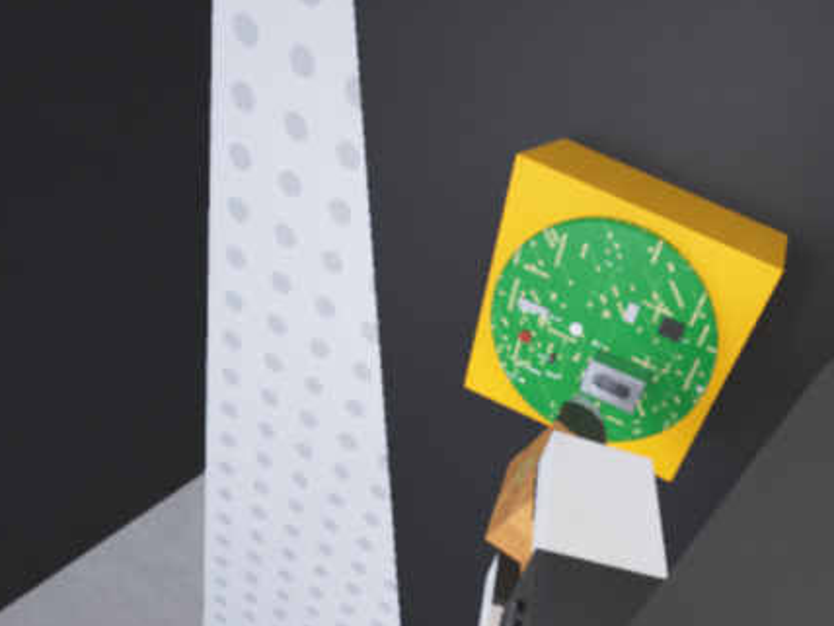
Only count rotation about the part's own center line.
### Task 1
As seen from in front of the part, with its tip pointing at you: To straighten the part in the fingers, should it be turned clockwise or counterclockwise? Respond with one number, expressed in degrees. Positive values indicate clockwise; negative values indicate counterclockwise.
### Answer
21
